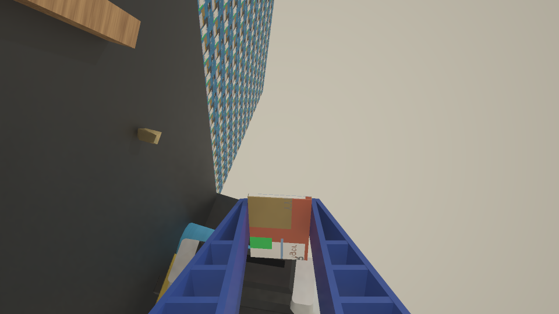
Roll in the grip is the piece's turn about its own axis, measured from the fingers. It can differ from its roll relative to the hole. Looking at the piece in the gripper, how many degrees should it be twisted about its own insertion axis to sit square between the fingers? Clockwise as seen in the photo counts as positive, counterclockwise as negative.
-4.2°

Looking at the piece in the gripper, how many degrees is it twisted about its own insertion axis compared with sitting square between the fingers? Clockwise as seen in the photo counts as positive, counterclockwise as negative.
4.2°

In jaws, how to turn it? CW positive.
-4.2°

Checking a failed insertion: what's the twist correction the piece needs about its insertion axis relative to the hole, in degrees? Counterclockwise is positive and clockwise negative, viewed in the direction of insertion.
-3.6°

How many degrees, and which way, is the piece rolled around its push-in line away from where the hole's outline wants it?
3.6° counterclockwise.

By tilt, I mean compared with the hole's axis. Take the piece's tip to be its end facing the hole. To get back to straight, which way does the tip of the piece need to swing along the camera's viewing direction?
Away from the camera

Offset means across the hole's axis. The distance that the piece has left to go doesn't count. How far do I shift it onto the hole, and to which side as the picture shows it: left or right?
9.6 mm to the left

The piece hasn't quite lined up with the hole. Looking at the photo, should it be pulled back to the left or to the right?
It should be pulled back to the left.

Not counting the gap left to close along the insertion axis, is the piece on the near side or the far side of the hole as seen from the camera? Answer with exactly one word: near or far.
near

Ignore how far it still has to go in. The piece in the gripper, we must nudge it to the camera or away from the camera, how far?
Away from the camera, 2.3 mm.
